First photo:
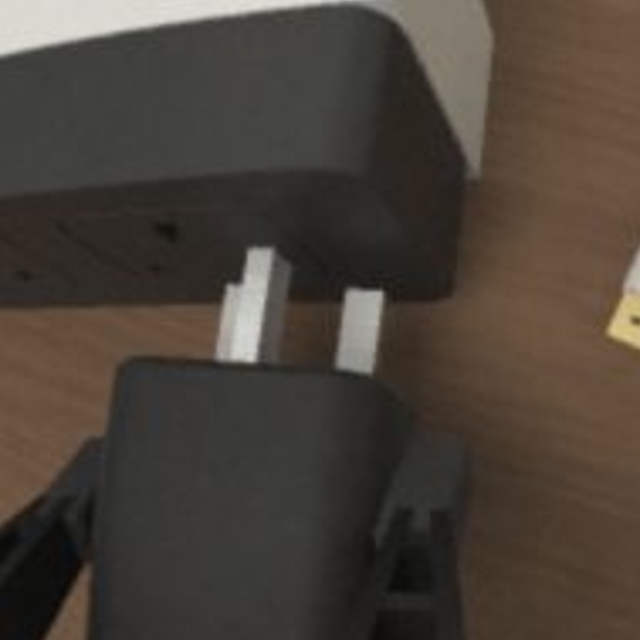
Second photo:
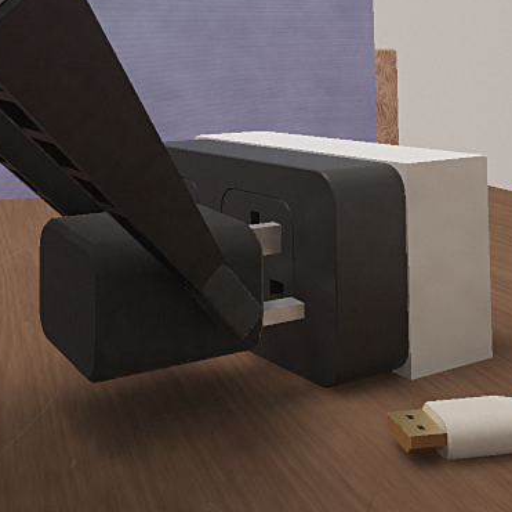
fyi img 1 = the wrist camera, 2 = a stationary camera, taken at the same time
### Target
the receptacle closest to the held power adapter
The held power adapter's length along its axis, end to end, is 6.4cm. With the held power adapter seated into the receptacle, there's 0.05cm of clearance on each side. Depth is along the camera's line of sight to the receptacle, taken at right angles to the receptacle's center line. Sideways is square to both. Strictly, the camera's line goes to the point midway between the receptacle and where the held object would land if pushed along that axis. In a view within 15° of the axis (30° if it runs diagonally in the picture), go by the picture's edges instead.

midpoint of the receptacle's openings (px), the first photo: (195, 249)
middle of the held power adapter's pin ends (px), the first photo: (288, 270)
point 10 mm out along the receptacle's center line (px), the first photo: (186, 307)
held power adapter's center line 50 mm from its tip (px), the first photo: (248, 589)
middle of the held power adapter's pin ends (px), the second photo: (278, 263)
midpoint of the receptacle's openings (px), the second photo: (255, 250)
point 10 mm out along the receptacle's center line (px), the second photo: (228, 254)
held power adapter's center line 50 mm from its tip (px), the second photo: (117, 288)
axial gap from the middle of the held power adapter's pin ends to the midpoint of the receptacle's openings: 4.2 mm
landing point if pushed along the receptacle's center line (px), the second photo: (289, 261)
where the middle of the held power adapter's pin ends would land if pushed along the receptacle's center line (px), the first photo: (291, 245)

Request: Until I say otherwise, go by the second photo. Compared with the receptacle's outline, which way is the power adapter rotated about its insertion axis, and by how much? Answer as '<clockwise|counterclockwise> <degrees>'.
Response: clockwise 3

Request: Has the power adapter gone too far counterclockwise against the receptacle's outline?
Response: No

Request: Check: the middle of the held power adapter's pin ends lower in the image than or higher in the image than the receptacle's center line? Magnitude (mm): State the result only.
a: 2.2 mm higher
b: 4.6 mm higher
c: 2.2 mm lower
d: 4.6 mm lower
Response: d

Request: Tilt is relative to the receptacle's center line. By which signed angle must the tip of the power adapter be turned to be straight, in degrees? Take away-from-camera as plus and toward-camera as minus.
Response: +2°

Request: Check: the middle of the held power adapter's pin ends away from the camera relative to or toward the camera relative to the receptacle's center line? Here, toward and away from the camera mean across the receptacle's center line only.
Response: toward

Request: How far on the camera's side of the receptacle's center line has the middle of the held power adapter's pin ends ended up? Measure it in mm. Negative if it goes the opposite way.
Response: 17.5
